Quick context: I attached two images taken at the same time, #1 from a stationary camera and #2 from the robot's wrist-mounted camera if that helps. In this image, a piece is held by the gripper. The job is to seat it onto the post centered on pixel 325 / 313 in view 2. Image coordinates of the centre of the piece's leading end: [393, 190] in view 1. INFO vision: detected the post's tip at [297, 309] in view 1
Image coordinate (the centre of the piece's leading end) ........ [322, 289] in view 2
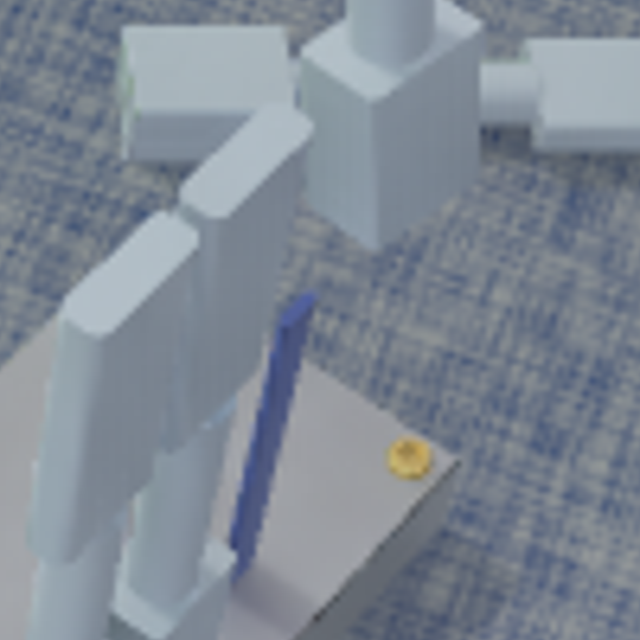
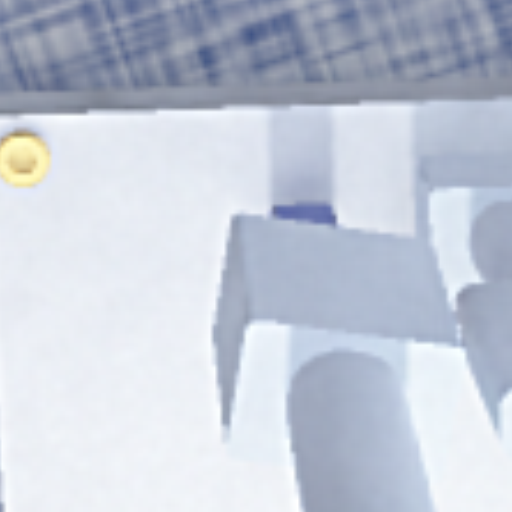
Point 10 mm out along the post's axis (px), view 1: [309, 259]
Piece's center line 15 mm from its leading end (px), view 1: [391, 99]
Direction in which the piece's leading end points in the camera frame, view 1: [0.09, 0.68, 0.73]
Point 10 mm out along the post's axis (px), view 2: [330, 334]
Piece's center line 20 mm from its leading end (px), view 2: [341, 380]
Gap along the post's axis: 28.8 mm
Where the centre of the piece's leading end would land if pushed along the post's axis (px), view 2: [309, 232]
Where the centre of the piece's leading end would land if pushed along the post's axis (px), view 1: [355, 337]
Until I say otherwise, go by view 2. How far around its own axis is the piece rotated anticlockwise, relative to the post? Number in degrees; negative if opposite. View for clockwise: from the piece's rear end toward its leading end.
-11
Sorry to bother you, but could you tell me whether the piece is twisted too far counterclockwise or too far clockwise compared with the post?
Clockwise
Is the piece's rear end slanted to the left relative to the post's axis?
No
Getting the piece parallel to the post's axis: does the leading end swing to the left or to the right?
Right
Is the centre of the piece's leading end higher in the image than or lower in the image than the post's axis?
Higher
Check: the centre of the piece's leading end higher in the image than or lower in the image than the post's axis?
Higher
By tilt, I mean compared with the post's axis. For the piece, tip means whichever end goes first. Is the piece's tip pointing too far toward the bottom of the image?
No
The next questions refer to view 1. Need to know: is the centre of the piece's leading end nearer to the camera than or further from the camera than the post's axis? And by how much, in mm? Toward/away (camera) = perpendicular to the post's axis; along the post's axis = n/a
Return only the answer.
2.2 mm nearer
